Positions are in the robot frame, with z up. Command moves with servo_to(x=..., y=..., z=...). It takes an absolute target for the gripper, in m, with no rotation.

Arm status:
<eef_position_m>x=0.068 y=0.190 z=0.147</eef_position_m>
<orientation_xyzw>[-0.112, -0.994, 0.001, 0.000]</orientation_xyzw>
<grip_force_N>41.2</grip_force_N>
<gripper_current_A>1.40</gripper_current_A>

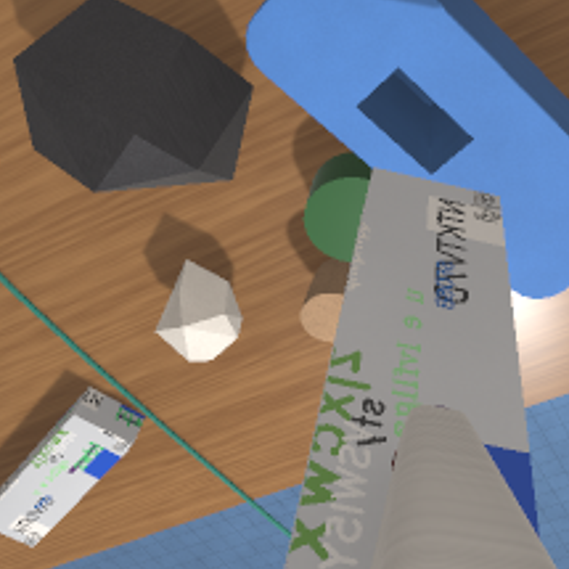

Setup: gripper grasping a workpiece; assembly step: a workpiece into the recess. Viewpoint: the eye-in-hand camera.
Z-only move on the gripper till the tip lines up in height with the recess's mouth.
servo_to(x=0.068, y=0.190, z=0.111)
